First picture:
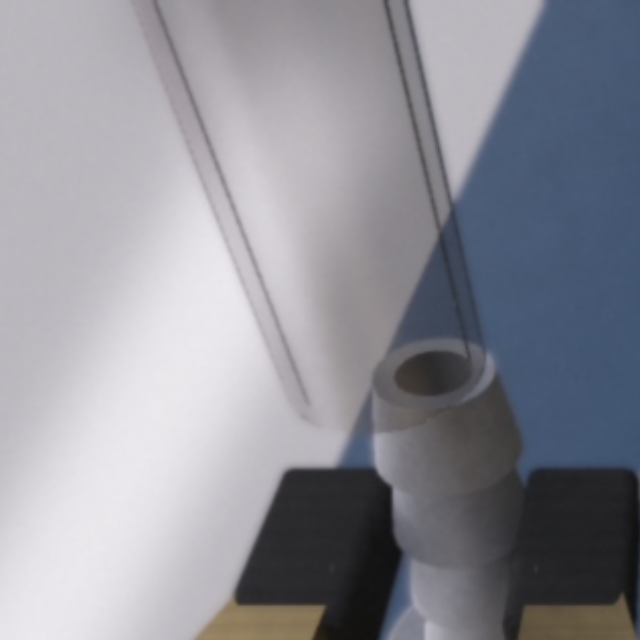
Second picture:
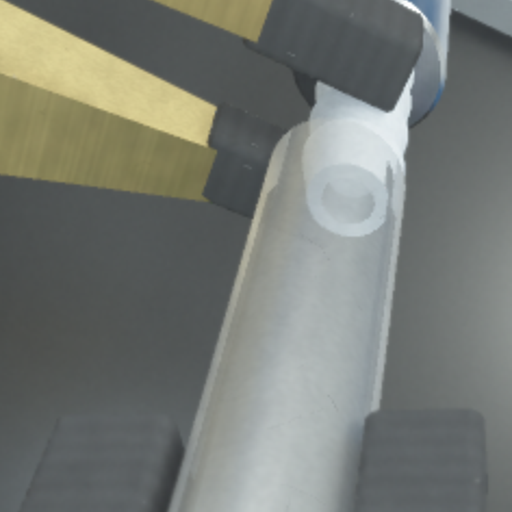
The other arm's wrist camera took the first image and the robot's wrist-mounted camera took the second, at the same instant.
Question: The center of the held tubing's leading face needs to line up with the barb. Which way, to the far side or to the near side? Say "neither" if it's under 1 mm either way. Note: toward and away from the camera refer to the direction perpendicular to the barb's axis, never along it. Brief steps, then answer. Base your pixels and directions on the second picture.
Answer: The second picture: leading end at (337, 180), barb at (348, 201)
The first picture: leading end at (387, 372), barb at (434, 372)
Let g be the gap along the axis, d the offset away from the second picture's camera, and s the offset to the right in the second picture
s ≈ -1.3 mm
In the second picture it looks -1.7 mm out along the axis: 0.55 g + 0.84 d + 0.01 s = -1.7
In the first picture it looks 0.5 mm out along the axis: 0.83 g - 0.03 d + 0.56 s = 0.5
Solving: g = 1.4 mm, d = -2.9 mm
So: Far side

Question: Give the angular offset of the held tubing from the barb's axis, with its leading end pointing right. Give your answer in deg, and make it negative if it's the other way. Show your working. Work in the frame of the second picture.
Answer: Leading end at (337, 180)
30 mm back along its center line: (300, 364)
If it were straight, that would be at (305, 379)
The difference has a component of 6.7 px left
At about 12.52 px/mm, that's 6.7 / 12.52 = 0.5 mm
Its tail end leans asin(0.5 / 30) = 1° that way, so its leading end points right
So: 1

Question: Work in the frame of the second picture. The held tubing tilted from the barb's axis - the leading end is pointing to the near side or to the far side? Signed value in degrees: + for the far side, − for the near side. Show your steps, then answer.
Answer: If it were straight, the held tubing would be seen about 32° from end-on
It's seen about 30° from end-on
Its tail end leans 32 - 30 = 2° to the near side, so its leading end points to the far side
So: 2
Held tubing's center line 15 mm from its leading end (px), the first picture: (321, 155)
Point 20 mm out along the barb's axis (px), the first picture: (372, 73)
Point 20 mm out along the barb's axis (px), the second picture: (329, 323)
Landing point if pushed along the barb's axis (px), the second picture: (339, 173)
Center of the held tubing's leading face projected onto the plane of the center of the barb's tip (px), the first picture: (391, 389)
